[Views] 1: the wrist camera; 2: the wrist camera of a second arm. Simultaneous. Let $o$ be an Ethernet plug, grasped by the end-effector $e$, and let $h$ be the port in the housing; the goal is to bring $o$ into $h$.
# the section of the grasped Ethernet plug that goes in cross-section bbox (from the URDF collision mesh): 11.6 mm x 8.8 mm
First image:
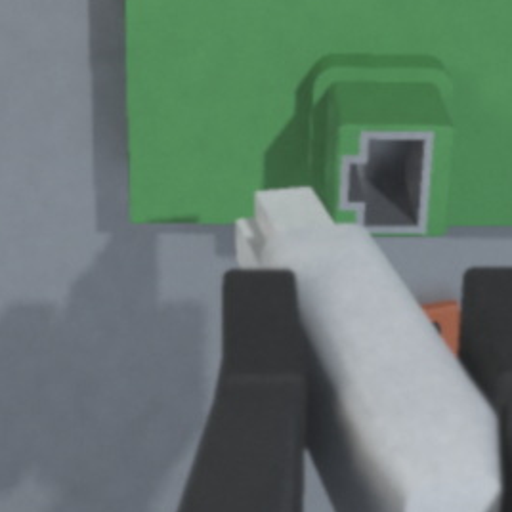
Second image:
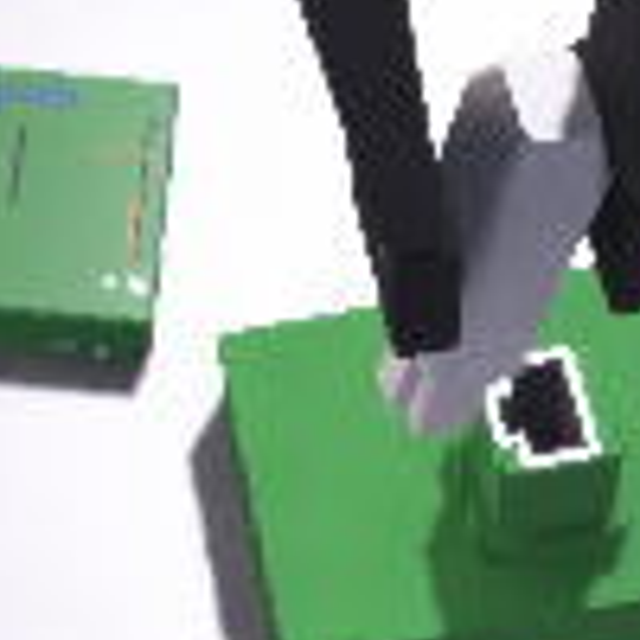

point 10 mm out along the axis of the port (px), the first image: (403, 217)
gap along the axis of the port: 12.3 mm
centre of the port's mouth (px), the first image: (393, 183)
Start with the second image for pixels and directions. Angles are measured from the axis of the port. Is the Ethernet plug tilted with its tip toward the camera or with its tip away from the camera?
It's tilted 4.6° with its tip toward the camera.
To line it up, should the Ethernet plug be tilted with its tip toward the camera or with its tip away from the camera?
Tilt it 4.6° with its tip away from the camera.
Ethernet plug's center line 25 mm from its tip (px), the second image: (478, 270)
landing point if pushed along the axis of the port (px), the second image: (427, 438)
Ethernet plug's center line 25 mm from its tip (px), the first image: (340, 338)
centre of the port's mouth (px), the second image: (546, 407)
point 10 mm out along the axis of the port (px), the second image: (551, 366)
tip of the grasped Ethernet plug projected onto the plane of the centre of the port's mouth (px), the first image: (278, 189)
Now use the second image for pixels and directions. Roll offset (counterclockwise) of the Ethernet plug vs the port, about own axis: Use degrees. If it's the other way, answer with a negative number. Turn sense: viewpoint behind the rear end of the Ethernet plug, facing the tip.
0.9
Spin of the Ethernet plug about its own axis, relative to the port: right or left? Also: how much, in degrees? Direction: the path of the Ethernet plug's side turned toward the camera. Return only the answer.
0.9° right
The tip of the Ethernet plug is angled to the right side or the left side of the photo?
It is angled to the left side.
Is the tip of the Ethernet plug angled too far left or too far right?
Too far left
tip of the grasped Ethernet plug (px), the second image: (428, 389)
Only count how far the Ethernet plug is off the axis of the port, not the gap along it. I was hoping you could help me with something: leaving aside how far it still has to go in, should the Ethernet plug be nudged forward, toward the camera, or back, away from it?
back
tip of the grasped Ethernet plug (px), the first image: (281, 233)
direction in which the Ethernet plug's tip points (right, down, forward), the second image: [-0.13, 0.63, 0.77]
